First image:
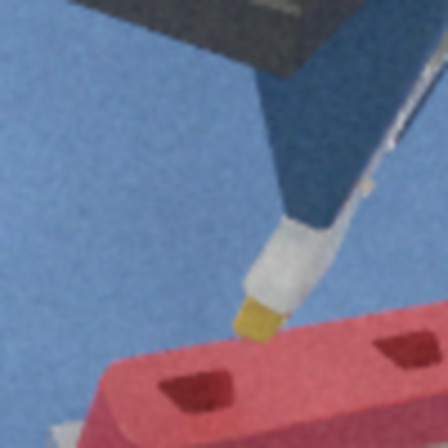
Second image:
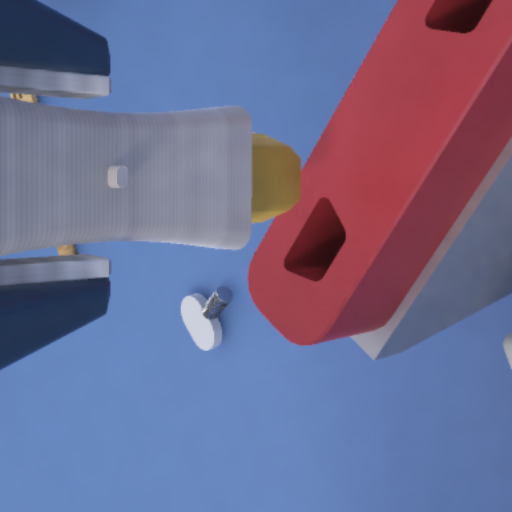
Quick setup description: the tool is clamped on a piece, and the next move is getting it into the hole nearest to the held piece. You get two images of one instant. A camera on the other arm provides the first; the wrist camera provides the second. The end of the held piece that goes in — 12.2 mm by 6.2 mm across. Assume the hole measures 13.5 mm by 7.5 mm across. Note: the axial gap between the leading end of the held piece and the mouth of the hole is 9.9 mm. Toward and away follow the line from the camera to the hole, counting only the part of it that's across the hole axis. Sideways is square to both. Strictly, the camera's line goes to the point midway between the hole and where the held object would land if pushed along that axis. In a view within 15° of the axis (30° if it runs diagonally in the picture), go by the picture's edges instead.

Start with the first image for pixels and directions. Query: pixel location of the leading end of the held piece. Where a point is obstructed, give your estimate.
(260, 324)
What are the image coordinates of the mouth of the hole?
(201, 392)
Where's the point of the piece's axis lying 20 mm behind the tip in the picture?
(307, 237)
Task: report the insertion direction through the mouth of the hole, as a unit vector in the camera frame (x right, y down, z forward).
[-0.23, 0.66, 0.72]
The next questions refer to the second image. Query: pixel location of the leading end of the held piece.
(287, 178)
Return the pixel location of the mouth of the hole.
(317, 244)
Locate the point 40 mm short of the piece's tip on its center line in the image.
(32, 176)
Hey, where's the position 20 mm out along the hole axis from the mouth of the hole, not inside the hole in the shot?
(225, 249)
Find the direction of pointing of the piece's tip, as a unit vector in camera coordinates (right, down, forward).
[0.58, -0.01, 0.81]
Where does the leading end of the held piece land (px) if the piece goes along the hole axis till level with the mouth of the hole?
(329, 180)
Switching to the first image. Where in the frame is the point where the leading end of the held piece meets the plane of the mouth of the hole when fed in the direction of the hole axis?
(239, 364)
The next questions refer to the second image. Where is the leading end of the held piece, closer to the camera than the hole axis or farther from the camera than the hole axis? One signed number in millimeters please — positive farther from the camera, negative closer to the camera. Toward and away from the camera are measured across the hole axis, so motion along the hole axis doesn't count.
-2.2
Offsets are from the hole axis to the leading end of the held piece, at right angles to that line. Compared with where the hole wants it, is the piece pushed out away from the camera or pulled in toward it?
Pulled in
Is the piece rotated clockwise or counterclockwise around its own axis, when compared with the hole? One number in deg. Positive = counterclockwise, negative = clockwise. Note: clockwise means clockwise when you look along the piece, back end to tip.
34
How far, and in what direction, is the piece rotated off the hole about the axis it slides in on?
34 degrees counterclockwise
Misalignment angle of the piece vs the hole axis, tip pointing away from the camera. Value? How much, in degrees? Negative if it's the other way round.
1
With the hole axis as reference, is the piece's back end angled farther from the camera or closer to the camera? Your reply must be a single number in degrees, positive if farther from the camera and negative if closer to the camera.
-1
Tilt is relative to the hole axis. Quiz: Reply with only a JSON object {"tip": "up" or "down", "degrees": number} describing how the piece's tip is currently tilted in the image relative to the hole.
{"tip": "up", "degrees": 2}
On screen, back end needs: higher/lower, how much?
Higher, 2°
